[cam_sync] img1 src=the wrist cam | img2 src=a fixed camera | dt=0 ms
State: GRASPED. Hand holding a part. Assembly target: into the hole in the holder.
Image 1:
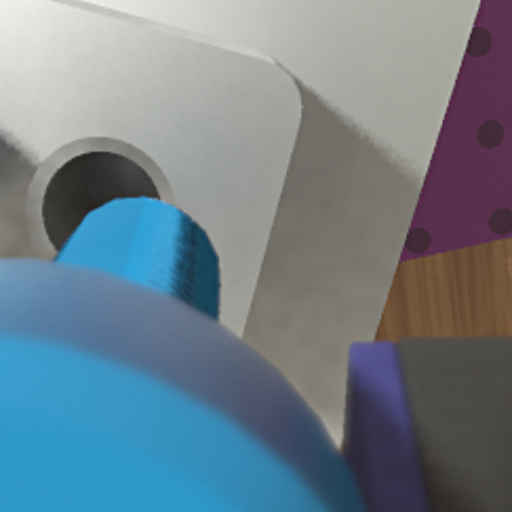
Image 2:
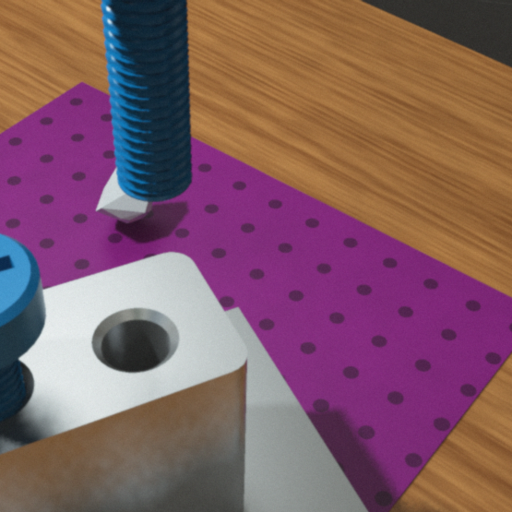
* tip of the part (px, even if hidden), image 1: [141, 276]
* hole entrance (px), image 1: [100, 216]
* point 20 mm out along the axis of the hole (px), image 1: [84, 241]
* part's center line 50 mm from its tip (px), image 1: [85, 437]
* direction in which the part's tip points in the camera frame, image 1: [0.01, -0.39, 0.92]
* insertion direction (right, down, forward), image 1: [0.01, -0.39, 0.92]
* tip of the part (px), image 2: [154, 179]
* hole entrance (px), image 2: [135, 339]
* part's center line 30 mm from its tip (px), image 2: [147, 56]
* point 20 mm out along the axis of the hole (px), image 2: [130, 278]
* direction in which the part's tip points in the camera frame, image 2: [-0.05, 0.71, 0.70]
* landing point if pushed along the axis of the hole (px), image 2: [163, 321]
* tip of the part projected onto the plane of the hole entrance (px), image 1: [163, 211]
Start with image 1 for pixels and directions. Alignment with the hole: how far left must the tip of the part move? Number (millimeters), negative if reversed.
+8.4
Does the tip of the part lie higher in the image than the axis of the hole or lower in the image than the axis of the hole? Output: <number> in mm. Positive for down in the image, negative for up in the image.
-0.6
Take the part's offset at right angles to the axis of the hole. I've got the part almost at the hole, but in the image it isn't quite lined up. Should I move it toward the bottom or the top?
bottom
